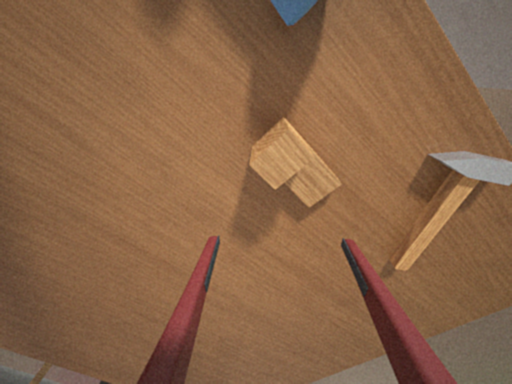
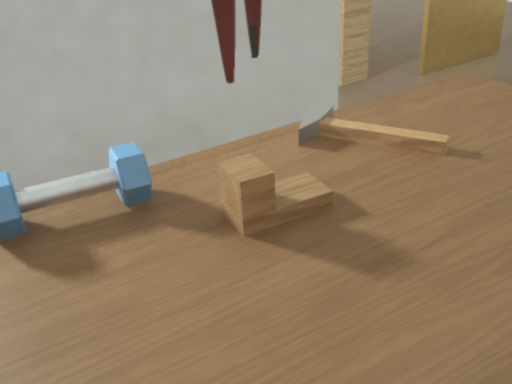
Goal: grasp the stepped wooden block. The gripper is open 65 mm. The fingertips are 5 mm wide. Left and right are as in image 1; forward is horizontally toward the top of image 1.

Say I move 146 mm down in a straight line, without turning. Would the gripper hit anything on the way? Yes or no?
Yes
